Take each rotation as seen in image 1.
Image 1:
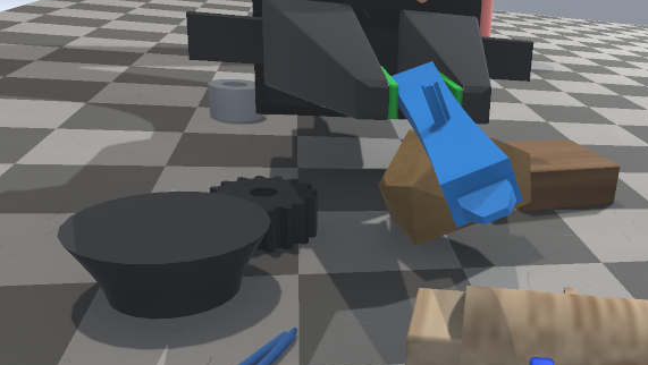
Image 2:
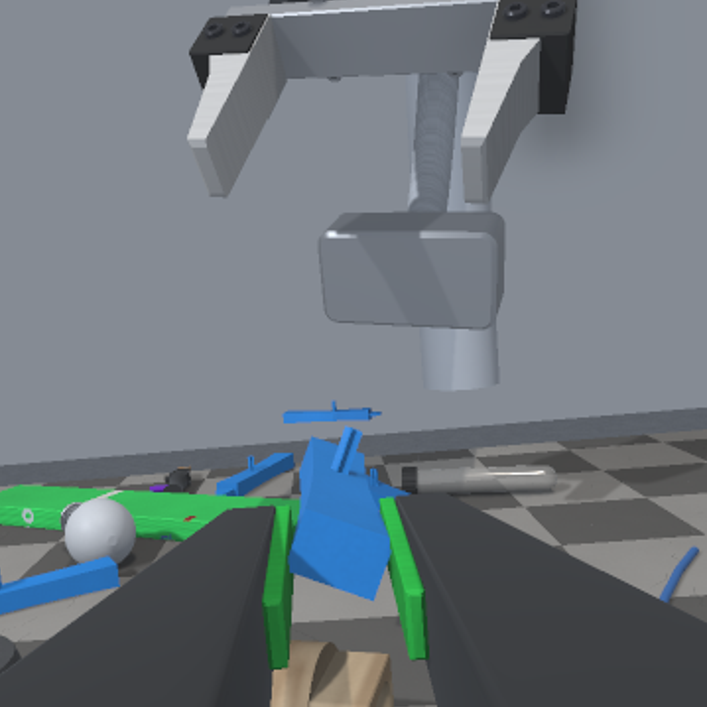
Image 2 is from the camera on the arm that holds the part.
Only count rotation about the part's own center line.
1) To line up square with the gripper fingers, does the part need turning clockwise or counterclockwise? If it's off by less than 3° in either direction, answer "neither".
Clockwise

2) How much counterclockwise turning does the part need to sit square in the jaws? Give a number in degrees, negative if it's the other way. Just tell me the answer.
-24
